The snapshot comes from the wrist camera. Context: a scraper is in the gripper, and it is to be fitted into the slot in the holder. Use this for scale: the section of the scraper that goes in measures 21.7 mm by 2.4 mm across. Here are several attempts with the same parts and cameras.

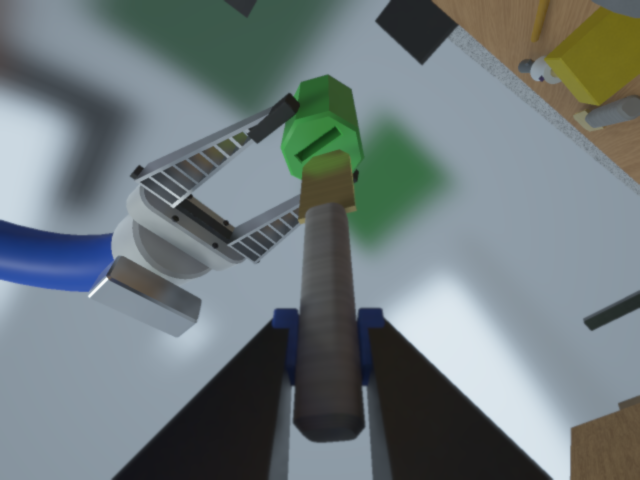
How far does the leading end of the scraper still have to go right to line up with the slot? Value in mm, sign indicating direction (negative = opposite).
-3.9
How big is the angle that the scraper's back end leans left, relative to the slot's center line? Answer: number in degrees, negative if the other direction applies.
0
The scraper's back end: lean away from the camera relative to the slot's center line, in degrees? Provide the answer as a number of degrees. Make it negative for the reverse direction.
0
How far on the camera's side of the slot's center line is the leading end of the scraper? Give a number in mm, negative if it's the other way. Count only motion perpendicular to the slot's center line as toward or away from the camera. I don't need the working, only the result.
-0.1
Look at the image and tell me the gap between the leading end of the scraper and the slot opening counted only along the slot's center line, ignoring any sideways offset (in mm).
8.2 mm

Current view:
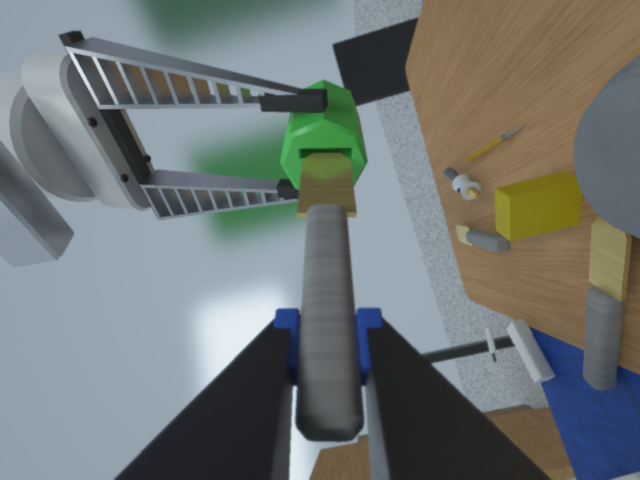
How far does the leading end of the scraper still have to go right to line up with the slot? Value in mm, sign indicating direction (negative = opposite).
0.0
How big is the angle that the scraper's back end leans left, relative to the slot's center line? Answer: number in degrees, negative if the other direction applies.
0
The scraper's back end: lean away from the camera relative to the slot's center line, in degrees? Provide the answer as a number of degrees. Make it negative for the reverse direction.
0
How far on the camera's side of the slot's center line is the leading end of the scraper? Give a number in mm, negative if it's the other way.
0.0
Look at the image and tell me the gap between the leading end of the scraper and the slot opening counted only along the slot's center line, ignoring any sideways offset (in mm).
0.1 mm
